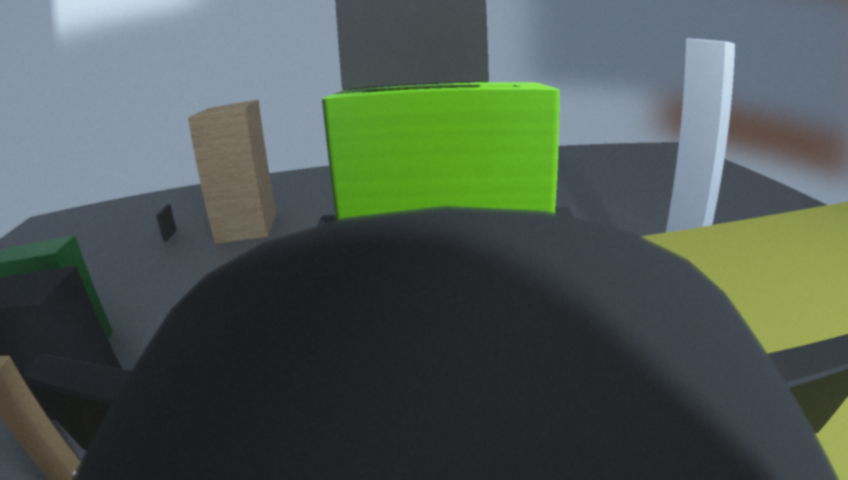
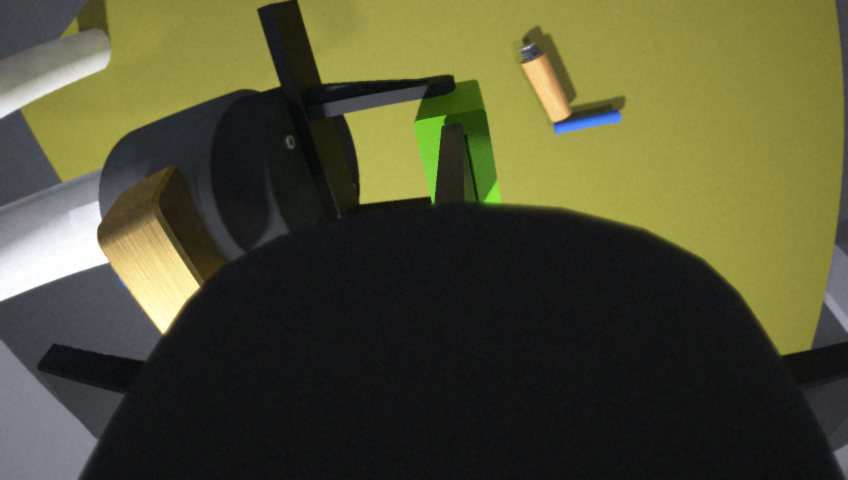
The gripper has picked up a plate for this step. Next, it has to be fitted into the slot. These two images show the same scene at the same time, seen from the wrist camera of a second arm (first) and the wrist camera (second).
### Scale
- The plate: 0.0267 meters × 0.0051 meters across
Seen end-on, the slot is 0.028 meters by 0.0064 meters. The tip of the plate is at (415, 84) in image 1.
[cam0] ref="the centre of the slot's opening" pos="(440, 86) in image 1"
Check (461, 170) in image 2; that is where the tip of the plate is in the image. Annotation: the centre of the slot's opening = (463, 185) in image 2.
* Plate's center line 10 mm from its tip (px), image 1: (412, 31)
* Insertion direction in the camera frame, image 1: [0.05, 0.91, 0.41]
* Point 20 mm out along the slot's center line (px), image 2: (464, 222)
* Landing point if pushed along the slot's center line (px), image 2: (461, 169)
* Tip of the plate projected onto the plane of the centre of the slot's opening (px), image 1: (415, 87)
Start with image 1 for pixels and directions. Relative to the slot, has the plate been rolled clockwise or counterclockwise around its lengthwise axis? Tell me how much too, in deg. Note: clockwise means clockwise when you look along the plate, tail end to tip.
0°
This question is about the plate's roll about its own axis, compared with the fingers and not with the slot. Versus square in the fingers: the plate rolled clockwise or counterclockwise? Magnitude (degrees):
9° counterclockwise
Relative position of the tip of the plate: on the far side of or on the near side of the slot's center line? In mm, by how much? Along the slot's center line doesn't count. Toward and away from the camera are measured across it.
0.4 mm to the far side
